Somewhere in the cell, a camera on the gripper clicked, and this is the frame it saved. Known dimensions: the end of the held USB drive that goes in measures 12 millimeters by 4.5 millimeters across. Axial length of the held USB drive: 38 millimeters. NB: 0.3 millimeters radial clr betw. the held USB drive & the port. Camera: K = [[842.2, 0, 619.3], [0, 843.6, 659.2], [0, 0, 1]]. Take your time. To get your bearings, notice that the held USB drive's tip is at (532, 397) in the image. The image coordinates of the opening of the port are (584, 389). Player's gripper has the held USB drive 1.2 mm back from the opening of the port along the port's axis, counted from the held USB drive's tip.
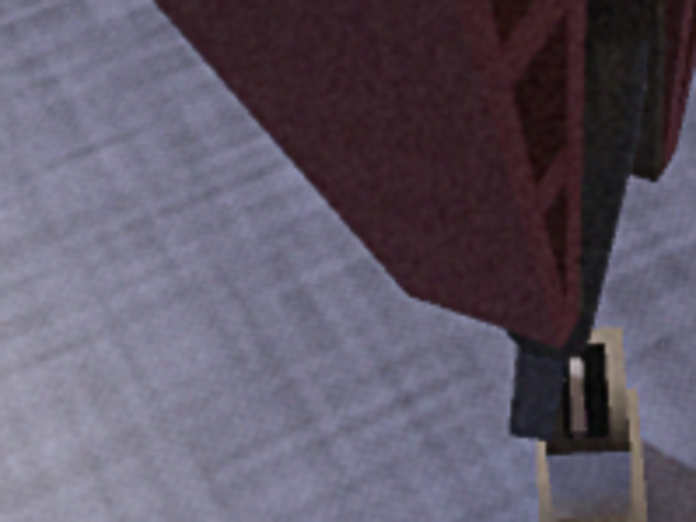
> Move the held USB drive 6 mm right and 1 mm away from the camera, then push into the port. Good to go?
Not yet. Swing the held USB drive's tail end 13 degrees left and 4 degrees toward the camera, pivoting on its bottom. Twist it 5 degrees counterclockwise, as seen from its tail end. Then make that move, and slide it straight in.
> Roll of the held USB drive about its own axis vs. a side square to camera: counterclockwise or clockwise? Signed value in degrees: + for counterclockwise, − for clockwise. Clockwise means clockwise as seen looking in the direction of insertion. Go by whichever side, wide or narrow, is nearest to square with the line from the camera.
4
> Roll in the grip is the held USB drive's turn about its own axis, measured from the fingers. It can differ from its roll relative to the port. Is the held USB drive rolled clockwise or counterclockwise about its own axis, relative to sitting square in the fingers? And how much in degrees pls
counterclockwise, 22 degrees
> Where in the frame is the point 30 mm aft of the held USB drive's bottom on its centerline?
(581, 116)
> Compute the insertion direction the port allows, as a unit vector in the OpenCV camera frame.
[0.01, 0.36, 0.93]
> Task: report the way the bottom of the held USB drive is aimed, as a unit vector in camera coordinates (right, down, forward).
[-0.21, 0.44, 0.87]
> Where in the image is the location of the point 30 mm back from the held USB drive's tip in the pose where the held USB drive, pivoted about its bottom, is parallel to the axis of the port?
(490, 133)
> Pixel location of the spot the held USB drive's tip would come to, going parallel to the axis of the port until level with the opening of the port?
(533, 404)
